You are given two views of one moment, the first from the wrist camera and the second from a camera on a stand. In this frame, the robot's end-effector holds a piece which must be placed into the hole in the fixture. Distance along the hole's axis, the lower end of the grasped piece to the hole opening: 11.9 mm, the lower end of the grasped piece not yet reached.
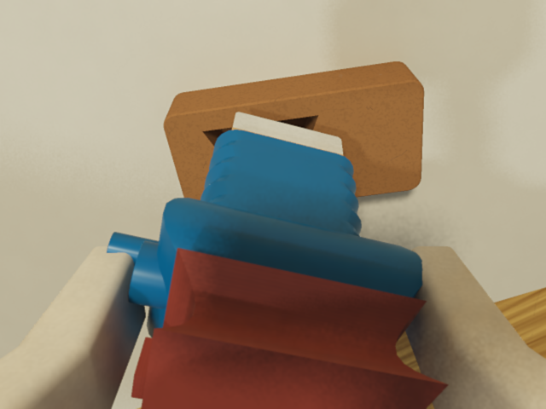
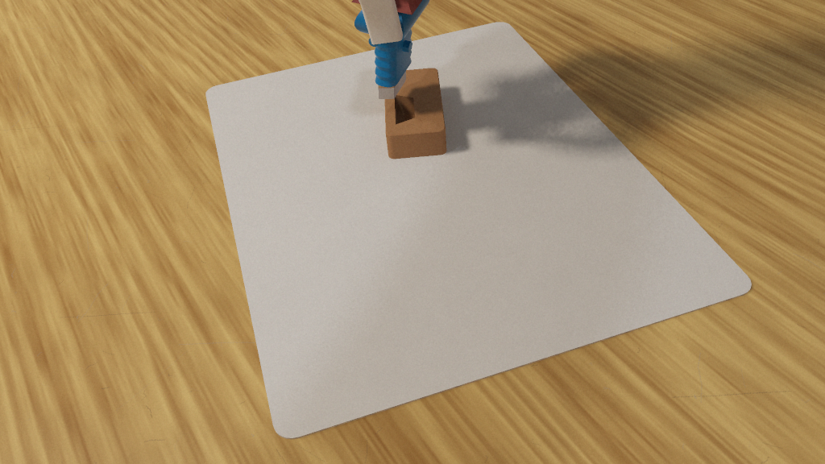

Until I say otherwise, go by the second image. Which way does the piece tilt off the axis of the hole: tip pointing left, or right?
Left
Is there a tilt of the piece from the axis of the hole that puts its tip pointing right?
No
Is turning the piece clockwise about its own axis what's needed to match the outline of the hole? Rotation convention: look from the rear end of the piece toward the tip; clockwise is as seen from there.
No
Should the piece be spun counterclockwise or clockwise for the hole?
Counterclockwise
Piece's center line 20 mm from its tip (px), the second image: [393, 63]
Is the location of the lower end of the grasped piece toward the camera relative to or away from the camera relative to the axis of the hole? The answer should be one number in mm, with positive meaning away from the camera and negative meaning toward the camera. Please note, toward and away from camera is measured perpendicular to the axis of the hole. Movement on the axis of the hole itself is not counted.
7.6
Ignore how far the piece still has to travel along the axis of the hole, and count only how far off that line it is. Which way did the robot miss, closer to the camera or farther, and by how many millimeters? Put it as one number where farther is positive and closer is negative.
+7.6 mm
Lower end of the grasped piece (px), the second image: [393, 88]
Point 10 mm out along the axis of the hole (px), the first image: [263, 156]
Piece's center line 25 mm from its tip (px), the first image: [282, 189]
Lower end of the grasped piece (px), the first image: [284, 137]
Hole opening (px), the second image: [404, 108]
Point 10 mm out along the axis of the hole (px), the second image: [403, 95]
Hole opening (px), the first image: [263, 142]
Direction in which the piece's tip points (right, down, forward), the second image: [-0.02, 0.69, 0.73]
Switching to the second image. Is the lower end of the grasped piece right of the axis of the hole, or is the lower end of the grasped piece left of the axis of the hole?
Left
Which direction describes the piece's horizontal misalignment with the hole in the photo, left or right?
Left
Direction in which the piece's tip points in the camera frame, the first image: [0.05, -0.63, 0.77]
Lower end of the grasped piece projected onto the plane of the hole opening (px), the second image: [395, 103]
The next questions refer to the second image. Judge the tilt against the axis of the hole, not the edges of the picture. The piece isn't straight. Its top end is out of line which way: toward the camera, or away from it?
toward
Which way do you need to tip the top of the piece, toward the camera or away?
away
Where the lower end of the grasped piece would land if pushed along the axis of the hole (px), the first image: [283, 121]
